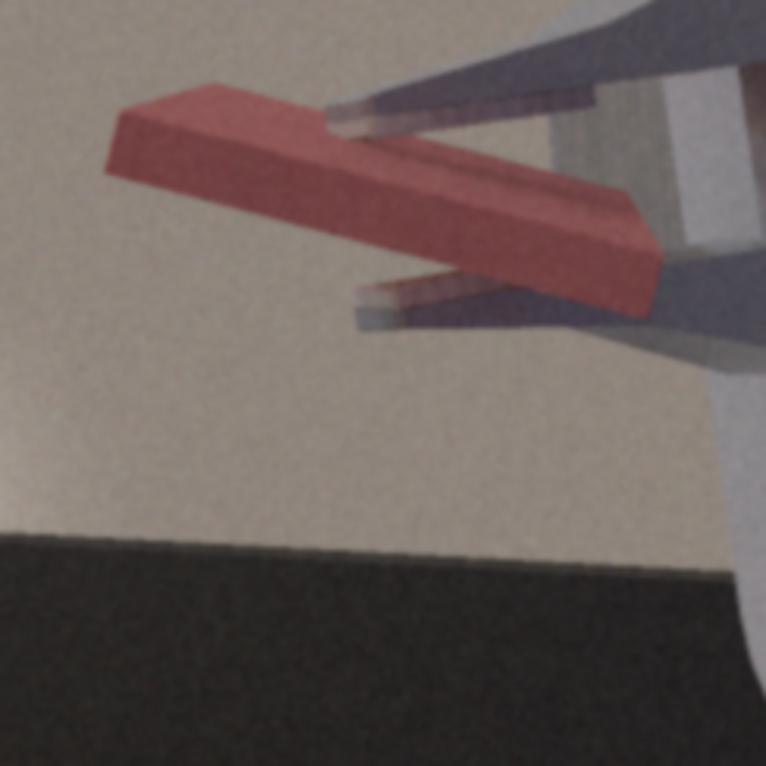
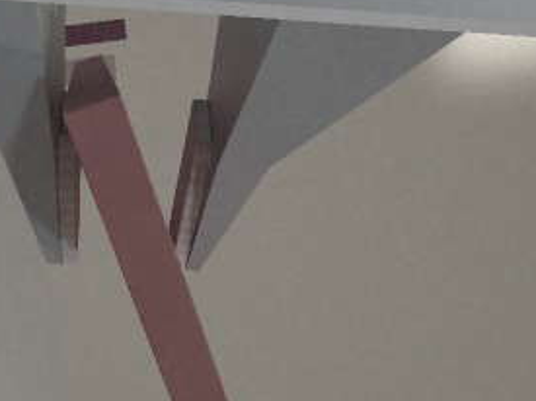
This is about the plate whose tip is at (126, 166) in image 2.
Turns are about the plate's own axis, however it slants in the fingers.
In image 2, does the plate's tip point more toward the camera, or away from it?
Away
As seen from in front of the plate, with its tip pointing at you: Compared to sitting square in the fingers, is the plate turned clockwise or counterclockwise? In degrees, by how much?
Clockwise, 23°
